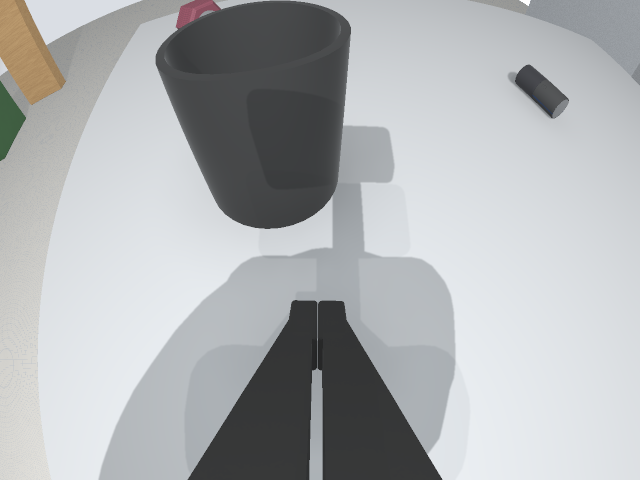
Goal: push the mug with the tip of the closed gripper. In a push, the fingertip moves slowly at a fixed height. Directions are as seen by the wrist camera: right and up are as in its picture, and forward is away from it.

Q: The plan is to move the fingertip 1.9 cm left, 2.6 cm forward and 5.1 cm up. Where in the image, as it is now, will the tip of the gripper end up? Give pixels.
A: (278, 195)

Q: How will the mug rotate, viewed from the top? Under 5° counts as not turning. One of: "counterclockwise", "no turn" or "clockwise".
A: no turn

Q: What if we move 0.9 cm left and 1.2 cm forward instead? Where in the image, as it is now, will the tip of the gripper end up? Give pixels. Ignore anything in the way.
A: (298, 309)

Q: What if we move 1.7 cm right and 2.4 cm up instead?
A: (361, 256)
